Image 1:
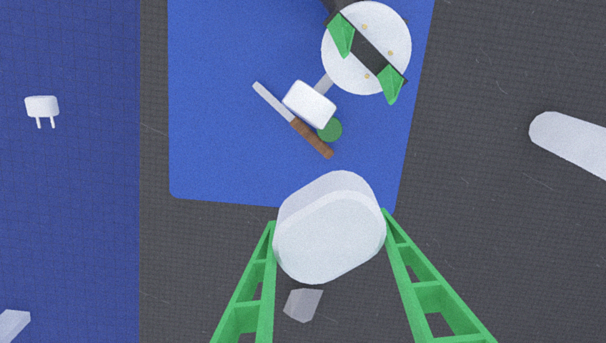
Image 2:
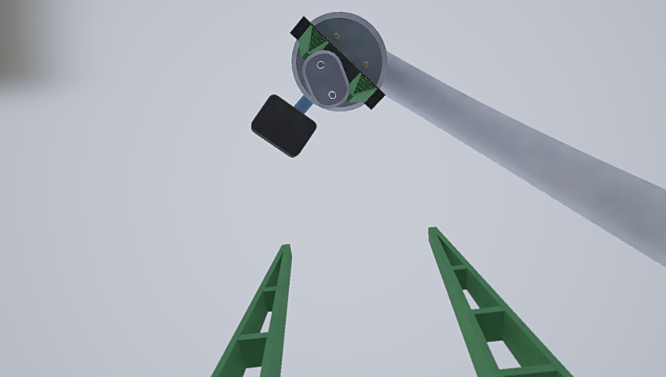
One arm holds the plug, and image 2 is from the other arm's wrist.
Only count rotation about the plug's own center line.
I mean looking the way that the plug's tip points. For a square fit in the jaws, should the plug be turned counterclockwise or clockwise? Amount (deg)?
25.8° clockwise
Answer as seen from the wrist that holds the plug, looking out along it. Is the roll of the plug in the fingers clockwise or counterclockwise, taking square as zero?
Counterclockwise
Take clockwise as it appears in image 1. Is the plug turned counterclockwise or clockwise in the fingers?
Counterclockwise
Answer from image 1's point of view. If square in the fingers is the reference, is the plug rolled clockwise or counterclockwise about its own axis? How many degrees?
25.8° counterclockwise
